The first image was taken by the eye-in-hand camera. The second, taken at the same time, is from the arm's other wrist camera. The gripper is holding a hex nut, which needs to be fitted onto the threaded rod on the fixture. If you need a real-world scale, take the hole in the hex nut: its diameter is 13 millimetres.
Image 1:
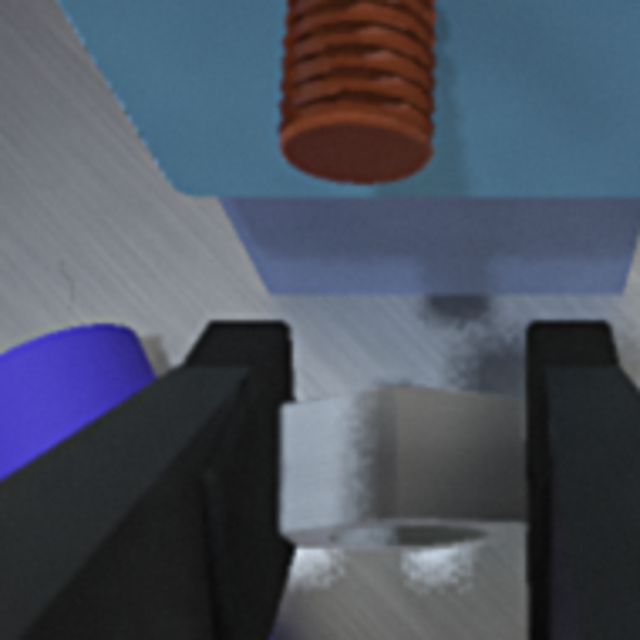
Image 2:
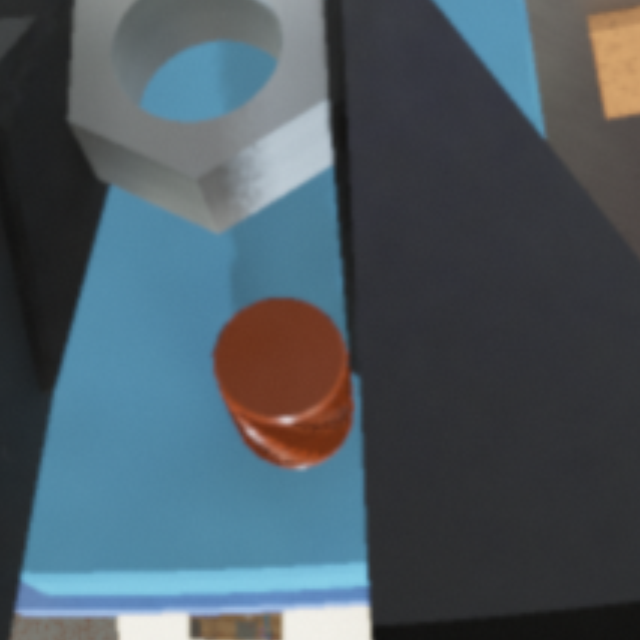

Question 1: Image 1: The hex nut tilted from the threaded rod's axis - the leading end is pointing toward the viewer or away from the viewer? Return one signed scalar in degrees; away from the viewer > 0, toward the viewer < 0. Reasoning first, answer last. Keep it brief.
Leading end at (407, 414)
10 mm back along its center line: (408, 534)
If it were straight, that would be at (404, 533)
The difference has a component of 0.3 px away from the viewer
At about 1.81 px/mm, that's 0.3 / 1.81 = 0.2 mm
Its back end leans asin(0.2 / 10) = 1° that way, so its leading end points toward the viewer
So: -1
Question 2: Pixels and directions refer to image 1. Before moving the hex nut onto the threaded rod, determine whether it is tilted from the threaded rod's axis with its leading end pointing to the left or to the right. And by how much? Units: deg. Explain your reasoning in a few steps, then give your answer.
Leading end at (407, 414)
10 mm back along its center line: (408, 534)
If it were straight, that would be at (404, 533)
The difference has a component of 4.6 px to the right
At about 12.3 px/mm, that's 4.6 / 12.3 = 0.4 mm
Its back end leans asin(0.4 / 10) = 2° that way, so its leading end points to the left
So: 2° left
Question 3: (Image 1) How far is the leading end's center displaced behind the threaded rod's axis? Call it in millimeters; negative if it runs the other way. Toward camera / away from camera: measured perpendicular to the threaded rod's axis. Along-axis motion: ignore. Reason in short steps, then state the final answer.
Image 1: leading end at (407, 414), threaded rod at (355, 155)
Image 2: leading end at (217, 109), threaded rod at (279, 357)
Let g be the gap along the axis, d the offset away from image 1's camera, and s the offset to the right in image 1
s ≈ 4.6 mm
In image 1 it looks 21.2 mm out along the axis: 0.91 g + 0.42 d - 0.01 s = 21.2
In image 2 it looks 20.5 mm out along the axis: 0.3 g + 0.9 d + 0.31 s = 20.5
Solving: g = 16.0 mm, d = 15.8 mm
So: 15.8
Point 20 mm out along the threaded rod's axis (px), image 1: (346, 414)
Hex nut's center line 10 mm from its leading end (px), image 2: (196, 45)
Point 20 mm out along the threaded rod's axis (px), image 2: (256, 278)
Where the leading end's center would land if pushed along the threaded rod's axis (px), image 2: (239, 190)
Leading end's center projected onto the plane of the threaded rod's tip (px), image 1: (411, 234)
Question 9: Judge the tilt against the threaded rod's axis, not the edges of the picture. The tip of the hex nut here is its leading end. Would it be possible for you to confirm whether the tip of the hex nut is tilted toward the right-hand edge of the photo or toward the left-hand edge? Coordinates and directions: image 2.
It is tilted toward the right-hand edge.
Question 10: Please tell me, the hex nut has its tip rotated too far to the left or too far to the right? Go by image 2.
Too far to the right.
